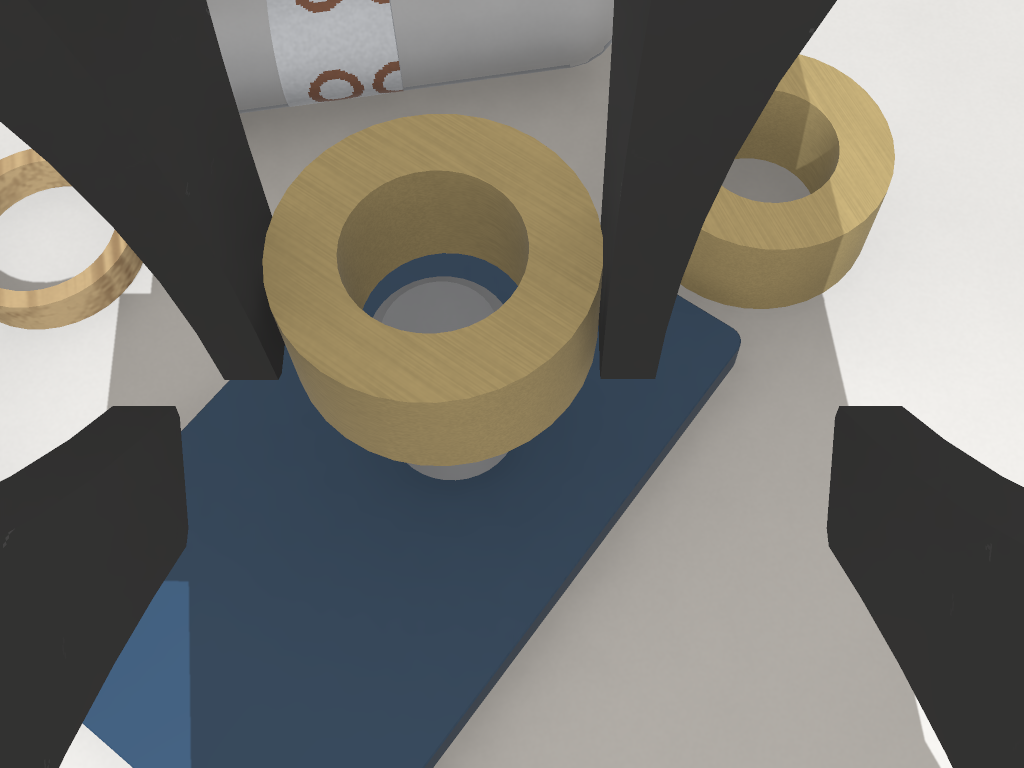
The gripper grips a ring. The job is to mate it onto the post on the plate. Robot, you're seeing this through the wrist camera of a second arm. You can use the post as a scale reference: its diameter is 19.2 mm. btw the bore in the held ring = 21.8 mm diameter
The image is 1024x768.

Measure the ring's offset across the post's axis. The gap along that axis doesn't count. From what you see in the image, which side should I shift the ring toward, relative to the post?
The left
